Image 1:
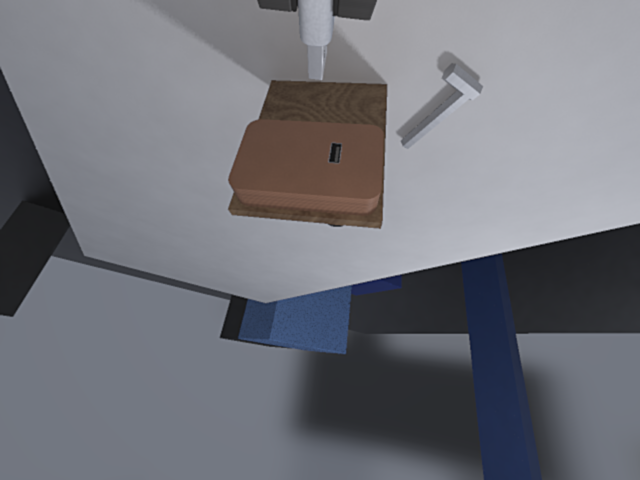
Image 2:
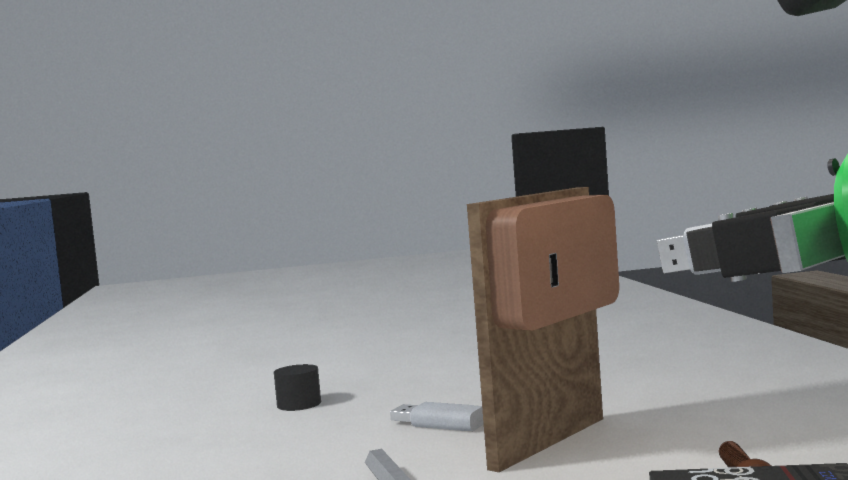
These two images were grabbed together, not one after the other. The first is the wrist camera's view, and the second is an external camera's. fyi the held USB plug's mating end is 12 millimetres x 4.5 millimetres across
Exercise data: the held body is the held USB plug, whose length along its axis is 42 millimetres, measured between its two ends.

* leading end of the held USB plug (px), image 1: x=317, y=65
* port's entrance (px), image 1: x=335, y=152
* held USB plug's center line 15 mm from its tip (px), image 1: x=318, y=13
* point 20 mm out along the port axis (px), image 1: x=335, y=116
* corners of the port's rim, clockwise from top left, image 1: x=331, y=143, x=341, y=143, x=339, y=163, x=328, y=162
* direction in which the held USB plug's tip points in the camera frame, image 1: [-0.02, 0.27, 0.96]
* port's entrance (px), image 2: x=553, y=270
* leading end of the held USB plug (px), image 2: x=662, y=256
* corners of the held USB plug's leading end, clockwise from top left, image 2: x=656, y=240, x=663, y=238, x=669, y=271, x=662, y=273
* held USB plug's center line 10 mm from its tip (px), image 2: x=687, y=252
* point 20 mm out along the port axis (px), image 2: x=599, y=271
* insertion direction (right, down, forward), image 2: [-0.75, 0.00, 0.66]
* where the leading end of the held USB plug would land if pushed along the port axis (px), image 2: x=560, y=254
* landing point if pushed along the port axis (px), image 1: x=323, y=160
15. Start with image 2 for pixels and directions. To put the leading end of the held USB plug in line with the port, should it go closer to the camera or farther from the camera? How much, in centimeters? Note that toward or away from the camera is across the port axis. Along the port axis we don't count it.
closer, 0.42 cm
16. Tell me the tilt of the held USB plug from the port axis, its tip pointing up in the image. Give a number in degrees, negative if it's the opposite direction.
-8
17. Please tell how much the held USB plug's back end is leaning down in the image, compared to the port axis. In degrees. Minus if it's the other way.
-8
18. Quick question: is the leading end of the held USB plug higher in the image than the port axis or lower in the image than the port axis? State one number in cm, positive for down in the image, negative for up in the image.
-0.60
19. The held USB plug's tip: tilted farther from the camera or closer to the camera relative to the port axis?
farther
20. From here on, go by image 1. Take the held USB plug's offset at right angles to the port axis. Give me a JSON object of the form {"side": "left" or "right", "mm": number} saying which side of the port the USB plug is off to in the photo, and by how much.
{"side": "left", "mm": 5.8}
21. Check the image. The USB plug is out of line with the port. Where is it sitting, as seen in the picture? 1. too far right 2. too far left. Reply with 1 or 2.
2
